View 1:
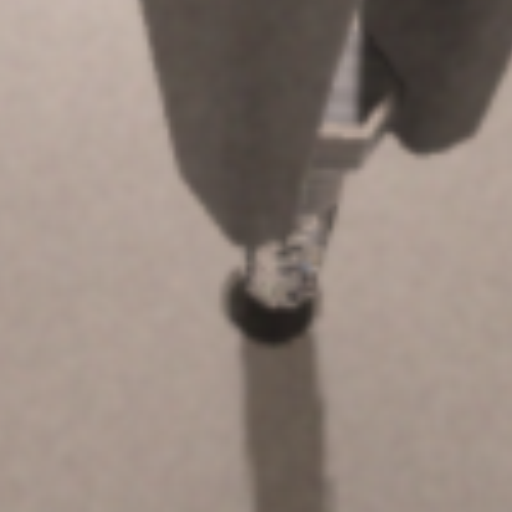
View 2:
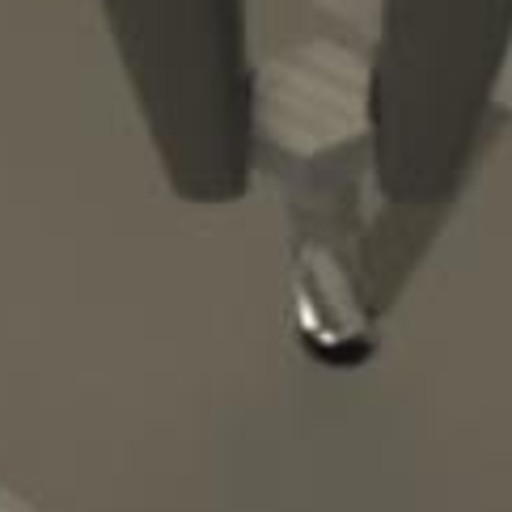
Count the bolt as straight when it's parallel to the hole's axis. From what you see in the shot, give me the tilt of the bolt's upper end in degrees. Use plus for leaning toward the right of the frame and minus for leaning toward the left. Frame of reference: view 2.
-5°
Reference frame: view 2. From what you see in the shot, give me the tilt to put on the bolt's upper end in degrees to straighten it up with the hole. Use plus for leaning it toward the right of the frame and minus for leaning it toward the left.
5°
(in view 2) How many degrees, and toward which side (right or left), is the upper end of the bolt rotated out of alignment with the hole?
5° to the left
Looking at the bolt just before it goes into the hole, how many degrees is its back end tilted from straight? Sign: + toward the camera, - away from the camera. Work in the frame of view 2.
-2°
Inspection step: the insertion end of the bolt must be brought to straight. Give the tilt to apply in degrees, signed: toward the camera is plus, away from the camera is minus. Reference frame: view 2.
-2°
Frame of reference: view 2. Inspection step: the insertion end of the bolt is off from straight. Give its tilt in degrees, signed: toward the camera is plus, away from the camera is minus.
2°
